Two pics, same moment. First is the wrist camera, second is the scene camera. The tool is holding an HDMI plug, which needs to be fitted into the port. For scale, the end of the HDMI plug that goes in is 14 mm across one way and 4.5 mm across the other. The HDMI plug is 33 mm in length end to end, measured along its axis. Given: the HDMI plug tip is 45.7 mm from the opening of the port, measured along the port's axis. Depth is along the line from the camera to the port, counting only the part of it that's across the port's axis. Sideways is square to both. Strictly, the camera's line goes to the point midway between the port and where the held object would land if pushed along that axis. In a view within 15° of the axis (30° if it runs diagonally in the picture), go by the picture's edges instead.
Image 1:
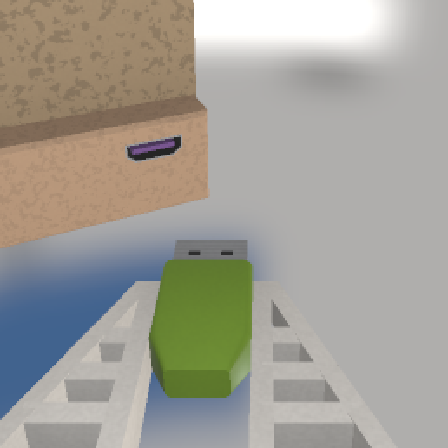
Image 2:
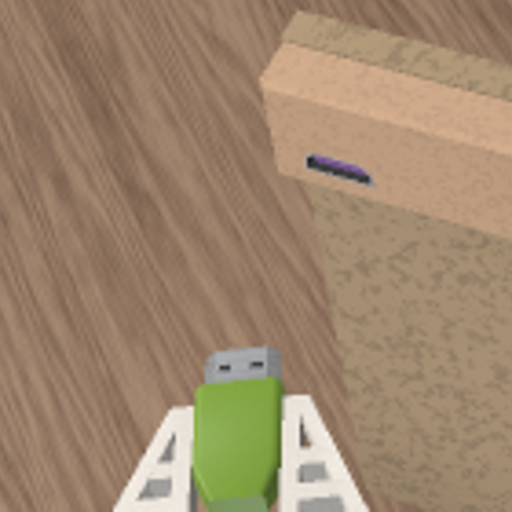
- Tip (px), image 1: (212, 248)
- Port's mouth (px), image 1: (154, 149)
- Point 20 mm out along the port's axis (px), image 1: (180, 188)
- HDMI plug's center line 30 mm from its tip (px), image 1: (199, 368)
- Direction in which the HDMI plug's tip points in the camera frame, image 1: [0.00, -0.42, 0.91]
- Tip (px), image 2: (243, 355)
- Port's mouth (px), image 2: (338, 168)
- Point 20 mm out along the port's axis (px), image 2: (293, 243)
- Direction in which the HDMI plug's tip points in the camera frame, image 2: [-0.06, -0.63, 0.78]
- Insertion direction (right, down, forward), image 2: [0.38, -0.59, 0.71]
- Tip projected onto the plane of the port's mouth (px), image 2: (349, 177)
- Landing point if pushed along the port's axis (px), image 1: (146, 145)

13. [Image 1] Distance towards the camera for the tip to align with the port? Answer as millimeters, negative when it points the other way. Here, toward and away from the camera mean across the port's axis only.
-2.5

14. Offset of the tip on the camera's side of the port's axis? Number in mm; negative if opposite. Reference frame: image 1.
2.5

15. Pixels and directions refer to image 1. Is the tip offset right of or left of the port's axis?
Left

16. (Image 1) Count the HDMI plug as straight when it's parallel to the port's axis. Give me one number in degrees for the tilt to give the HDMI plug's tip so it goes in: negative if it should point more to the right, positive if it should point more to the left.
+23°

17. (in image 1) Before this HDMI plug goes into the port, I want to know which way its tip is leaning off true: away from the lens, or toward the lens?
Away from the lens

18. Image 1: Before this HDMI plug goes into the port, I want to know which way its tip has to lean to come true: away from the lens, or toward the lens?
Toward the lens

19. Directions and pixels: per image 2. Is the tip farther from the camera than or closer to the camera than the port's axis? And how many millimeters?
Farther, 0.7 mm
